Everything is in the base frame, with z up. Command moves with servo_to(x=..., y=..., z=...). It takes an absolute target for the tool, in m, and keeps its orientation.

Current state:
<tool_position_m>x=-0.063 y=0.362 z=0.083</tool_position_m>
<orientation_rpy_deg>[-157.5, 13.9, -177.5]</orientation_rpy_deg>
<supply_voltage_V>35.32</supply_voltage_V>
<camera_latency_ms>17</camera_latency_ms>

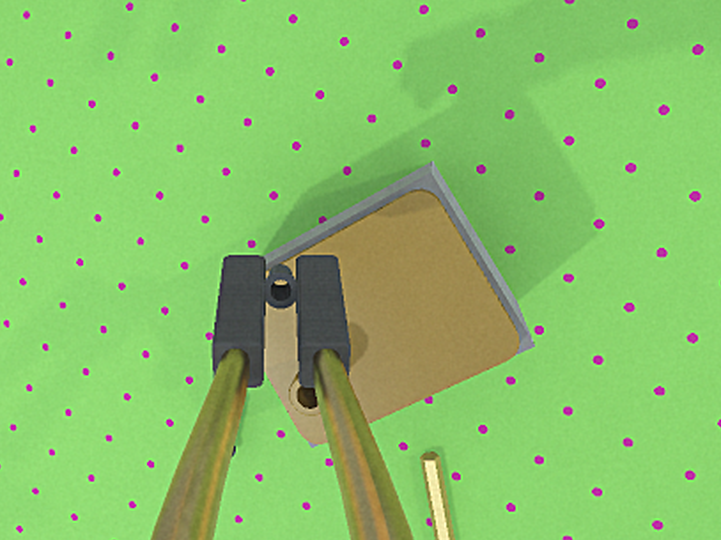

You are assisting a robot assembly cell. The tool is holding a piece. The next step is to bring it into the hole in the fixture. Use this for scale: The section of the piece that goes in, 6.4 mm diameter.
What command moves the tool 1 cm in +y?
servo_to(x=-0.063, y=0.372, z=0.083)
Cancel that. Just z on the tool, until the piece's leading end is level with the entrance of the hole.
servo_to(x=-0.063, y=0.362, z=0.079)
